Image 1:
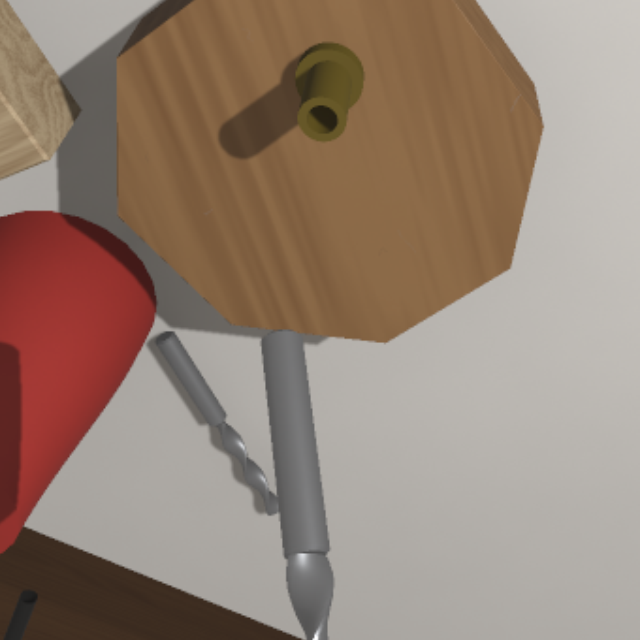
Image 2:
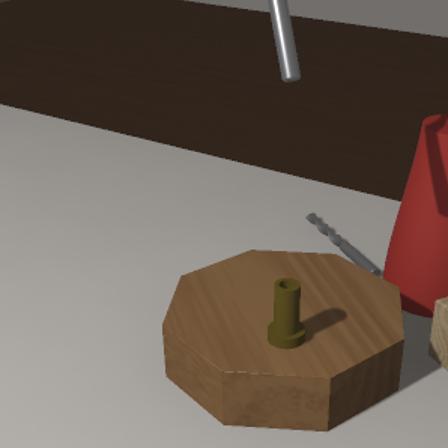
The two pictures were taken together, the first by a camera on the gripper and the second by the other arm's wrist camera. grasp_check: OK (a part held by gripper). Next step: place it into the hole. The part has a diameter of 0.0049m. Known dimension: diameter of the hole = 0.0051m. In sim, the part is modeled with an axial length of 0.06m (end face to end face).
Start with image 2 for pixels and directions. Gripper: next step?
Tilt the part's back end 12° right and 24° to the near side, pivoting on its leading end. Then slide it straight in.
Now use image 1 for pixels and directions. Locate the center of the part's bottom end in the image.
(281, 337)
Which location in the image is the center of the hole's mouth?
(322, 119)
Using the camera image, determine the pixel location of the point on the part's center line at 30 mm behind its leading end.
(310, 582)
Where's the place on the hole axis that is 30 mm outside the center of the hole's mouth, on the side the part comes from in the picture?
(305, 207)
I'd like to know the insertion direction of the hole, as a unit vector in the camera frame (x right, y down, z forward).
[-0.08, -0.57, 0.82]
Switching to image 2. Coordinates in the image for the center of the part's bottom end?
(291, 80)
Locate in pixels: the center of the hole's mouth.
(287, 284)
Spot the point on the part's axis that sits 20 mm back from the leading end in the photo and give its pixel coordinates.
(277, 2)
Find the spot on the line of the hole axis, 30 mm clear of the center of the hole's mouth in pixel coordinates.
(289, 192)
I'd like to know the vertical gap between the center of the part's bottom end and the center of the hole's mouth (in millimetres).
61.8 mm
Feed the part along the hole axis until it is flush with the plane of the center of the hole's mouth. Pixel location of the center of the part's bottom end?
(287, 284)
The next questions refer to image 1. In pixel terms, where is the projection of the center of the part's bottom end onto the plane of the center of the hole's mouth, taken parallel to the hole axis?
(322, 119)
